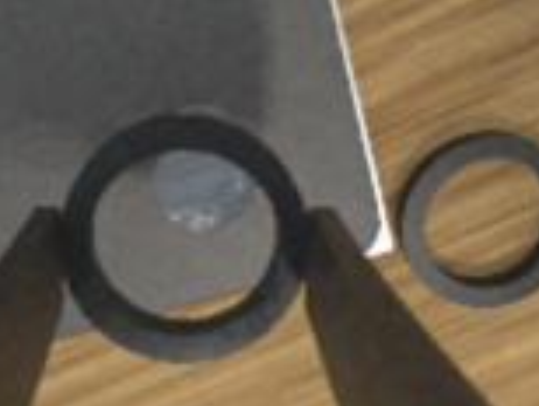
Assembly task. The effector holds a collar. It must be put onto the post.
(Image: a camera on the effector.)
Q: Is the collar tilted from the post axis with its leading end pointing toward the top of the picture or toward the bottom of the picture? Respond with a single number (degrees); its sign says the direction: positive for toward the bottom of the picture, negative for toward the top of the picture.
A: +2
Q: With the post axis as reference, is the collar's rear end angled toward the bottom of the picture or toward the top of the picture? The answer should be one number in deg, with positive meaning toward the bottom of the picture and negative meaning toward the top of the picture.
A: -2
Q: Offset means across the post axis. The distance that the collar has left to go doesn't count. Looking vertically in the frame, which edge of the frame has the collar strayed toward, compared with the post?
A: The bottom edge
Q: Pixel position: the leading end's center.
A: [184, 233]
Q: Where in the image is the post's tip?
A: [205, 181]
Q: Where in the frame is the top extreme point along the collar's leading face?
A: [184, 112]
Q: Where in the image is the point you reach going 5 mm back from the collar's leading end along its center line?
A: [184, 243]
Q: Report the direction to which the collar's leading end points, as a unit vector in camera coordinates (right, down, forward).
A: [0.00, -0.29, 0.96]
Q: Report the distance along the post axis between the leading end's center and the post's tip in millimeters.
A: Unclear when looking along the axis: about 5 to 19 mm. A side view would settle it.
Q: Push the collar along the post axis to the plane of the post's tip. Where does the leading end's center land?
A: [184, 210]
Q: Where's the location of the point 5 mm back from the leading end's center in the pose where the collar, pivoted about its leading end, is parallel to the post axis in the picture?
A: [184, 244]
